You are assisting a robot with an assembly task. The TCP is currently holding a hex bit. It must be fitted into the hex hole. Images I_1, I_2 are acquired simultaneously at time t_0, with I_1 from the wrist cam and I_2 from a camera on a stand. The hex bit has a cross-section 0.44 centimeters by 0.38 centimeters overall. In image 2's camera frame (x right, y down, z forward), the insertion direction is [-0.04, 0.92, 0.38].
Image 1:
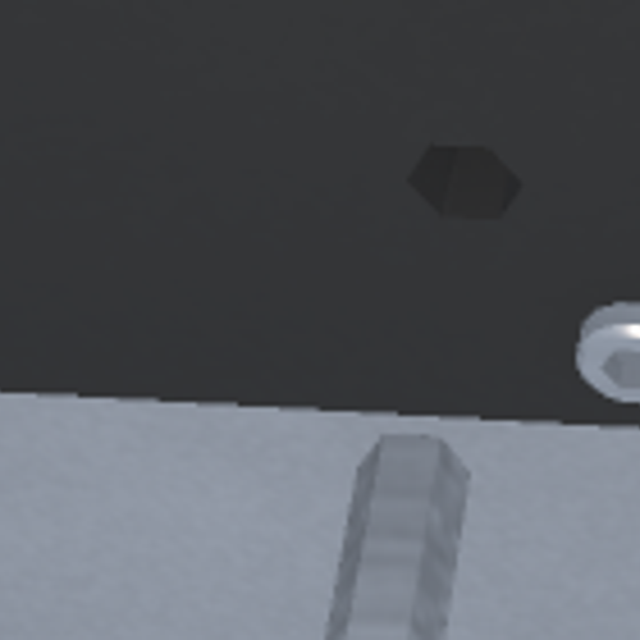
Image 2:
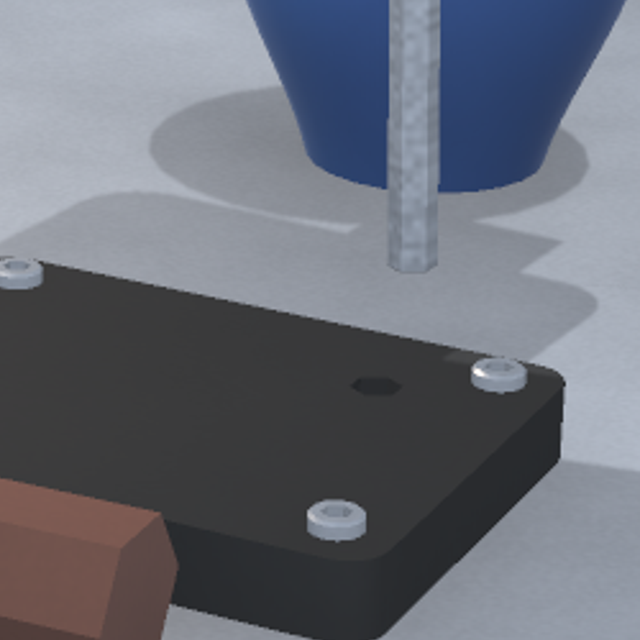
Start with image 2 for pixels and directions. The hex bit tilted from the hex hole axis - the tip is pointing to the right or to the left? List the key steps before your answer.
Tip at (412, 267)
20 mm back along its center line: (414, 43)
If it were straight, that would be at (423, 48)
The difference has a component of 9.3 px to the left
At about 11.72 px/mm, that's 9.3 / 11.72 = 0.8 mm
Its rear end leans asin(0.8 / 20) = 2° that way, so its tip points to the right
Answer: right

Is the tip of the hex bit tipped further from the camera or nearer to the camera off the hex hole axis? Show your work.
If it were straight, the hex bit would be seen about 69° from end-on
It's seen about 74° from end-on
Its rear end leans 74 - 69 = 5° further from the camera, so its tip points nearer to the camera
Answer: nearer

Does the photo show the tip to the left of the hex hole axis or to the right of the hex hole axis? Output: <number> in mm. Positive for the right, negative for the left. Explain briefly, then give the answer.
Tip at (412, 267), hex hole at (376, 386)
Gap along the axis ≈ 11.9 mm
Pushed straight in, it lands at (406, 393)
Its miss has a component of 30.0 px to the right
Scale that way ≈ 11.25 px/mm
Offset = 30.0 / 11.25 = 2.7 mm
Answer: +2.7

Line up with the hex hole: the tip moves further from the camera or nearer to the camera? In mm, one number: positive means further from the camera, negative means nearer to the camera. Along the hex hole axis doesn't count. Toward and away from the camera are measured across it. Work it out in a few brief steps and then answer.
Image 2: tip at (412, 267), hex hole at (376, 386)
Image 1: tip at (415, 464), hex hole at (464, 182)
Let g be the gap along the axis, d the offset away from image 2's camera, and s the offset to the right in image 2
s ≈ 2.7 mm
In image 2 it looks 10.5 mm out along the axis: 0.92 g + 0.39 d = 10.5
In image 1 it looks 0.6 mm across the axis (right is positive): 0.79 d + 0.61 s = 0.6
Solving: g = 12.0 mm, d = -1.3 mm
Answer: +1.3

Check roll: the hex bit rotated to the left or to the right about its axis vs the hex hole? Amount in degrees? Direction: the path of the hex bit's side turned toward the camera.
4° left
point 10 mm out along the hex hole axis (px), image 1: (419, 374)
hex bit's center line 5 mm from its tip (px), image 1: (397, 565)
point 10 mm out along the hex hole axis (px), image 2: (381, 281)
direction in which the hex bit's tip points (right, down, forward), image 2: [0.00, 0.95, 0.30]
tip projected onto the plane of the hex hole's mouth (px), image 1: (469, 232)
